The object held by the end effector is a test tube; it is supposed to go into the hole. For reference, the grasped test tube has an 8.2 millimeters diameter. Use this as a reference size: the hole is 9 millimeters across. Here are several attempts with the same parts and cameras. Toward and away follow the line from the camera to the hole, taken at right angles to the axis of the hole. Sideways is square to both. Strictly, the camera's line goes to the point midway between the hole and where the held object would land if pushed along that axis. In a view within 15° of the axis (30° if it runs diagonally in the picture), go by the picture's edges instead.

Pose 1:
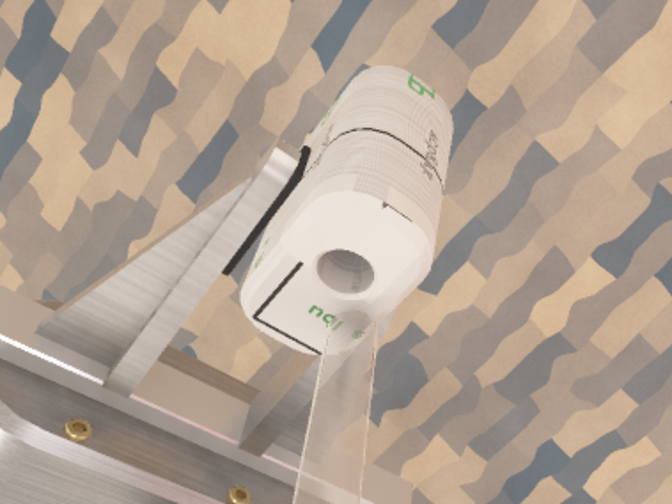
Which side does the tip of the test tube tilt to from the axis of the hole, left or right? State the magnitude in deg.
left, 3°
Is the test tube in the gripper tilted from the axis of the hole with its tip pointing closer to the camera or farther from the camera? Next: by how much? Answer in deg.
farther, 11°
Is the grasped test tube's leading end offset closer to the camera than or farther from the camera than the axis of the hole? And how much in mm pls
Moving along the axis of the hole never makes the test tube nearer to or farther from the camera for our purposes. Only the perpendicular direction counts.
farther, 10.1 mm

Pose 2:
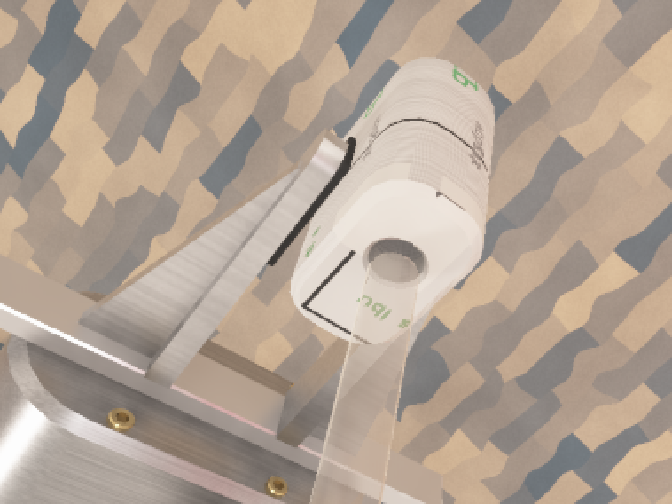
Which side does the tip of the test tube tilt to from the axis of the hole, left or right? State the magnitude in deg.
0°
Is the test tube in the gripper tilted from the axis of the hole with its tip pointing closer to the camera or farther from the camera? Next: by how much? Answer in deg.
0°
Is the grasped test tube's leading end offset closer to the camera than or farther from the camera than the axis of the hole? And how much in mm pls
0.0 mm

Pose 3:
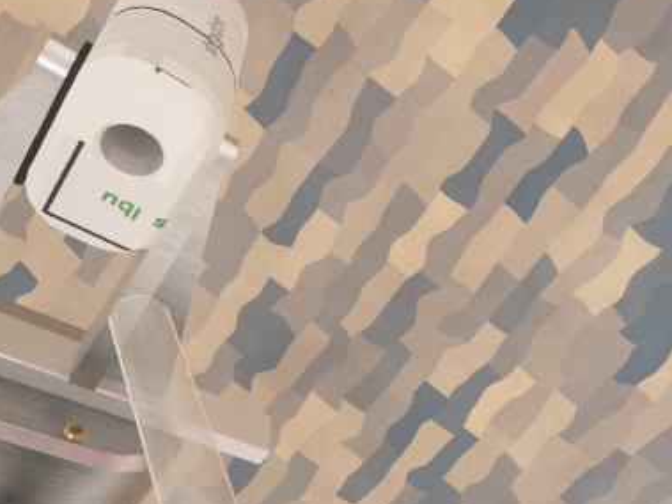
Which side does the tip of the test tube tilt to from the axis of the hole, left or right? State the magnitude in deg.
left, 17°
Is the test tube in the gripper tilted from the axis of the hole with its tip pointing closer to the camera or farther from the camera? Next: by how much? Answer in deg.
farther, 12°
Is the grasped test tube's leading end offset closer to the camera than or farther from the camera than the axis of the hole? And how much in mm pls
farther, 12.1 mm

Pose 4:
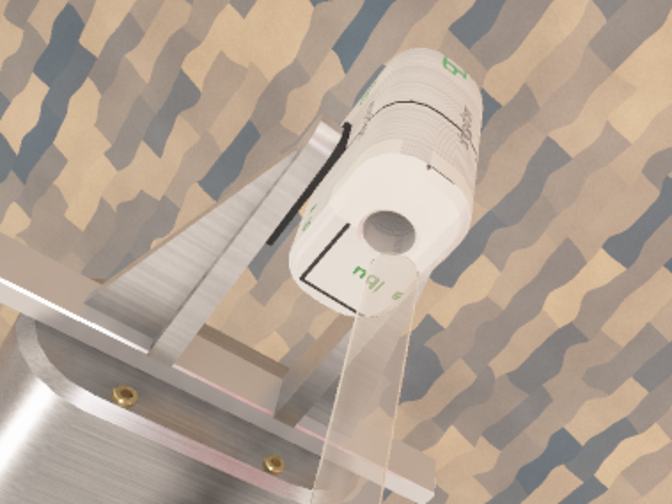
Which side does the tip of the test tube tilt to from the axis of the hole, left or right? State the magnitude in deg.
0°
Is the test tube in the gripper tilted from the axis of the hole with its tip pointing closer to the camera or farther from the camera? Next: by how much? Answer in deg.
closer, 2°
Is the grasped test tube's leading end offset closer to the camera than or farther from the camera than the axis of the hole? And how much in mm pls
closer, 1.8 mm
